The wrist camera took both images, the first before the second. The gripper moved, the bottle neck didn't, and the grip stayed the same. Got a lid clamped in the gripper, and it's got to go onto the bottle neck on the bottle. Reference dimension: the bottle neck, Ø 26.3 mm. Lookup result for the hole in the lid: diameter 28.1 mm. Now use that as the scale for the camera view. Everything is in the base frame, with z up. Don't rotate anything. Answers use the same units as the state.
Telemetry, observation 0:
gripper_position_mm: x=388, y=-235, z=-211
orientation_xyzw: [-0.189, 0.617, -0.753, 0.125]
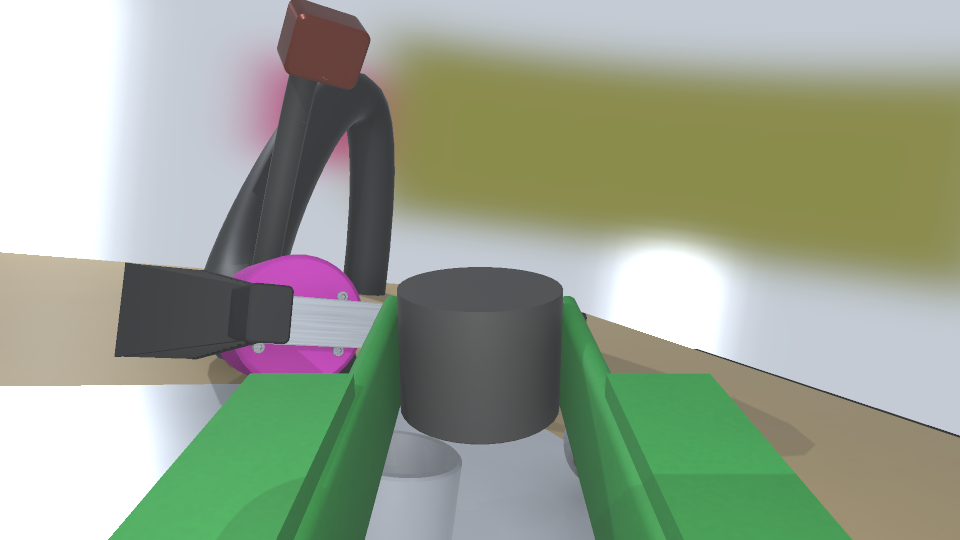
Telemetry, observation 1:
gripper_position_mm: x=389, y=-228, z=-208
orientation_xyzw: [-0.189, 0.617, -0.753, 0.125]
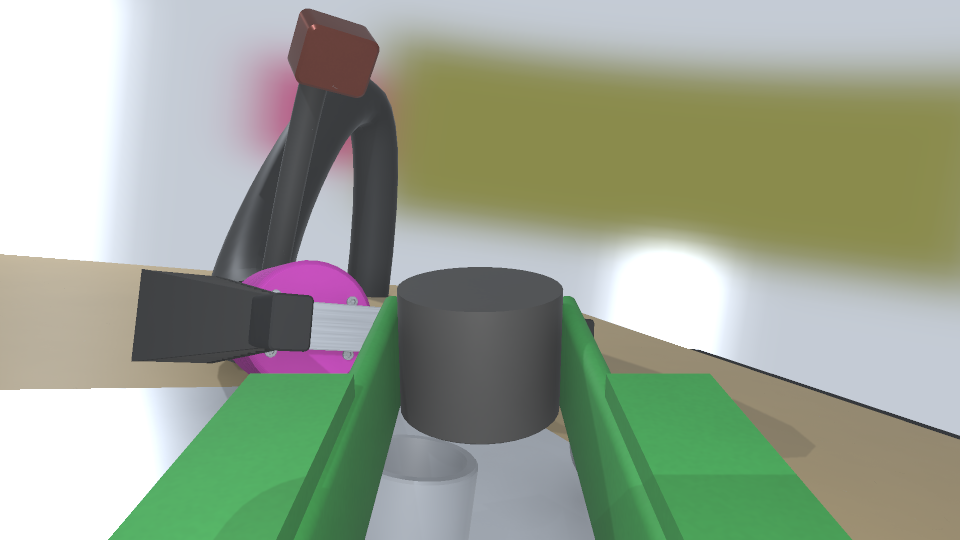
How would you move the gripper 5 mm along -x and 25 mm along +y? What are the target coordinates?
x=384, y=-203, z=-208
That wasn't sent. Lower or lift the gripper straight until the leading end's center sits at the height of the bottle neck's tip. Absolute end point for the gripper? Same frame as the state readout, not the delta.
x=389, y=-228, z=-221
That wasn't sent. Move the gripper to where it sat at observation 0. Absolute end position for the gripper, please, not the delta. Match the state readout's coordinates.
x=388, y=-235, z=-211
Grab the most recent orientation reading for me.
[-0.189, 0.617, -0.753, 0.125]
